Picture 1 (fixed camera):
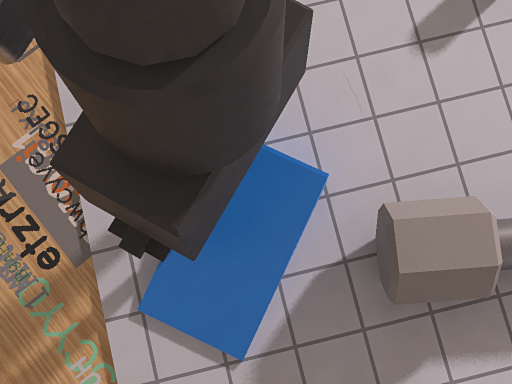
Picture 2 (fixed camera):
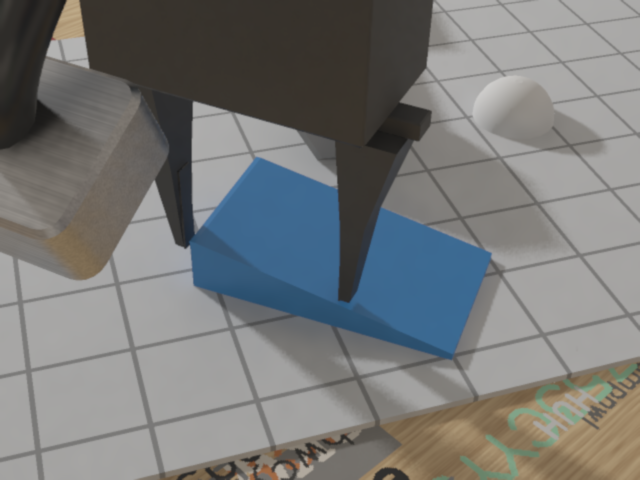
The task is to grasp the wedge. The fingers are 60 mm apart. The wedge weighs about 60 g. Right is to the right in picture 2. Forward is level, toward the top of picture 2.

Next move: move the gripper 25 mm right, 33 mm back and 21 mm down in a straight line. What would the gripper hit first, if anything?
The wedge
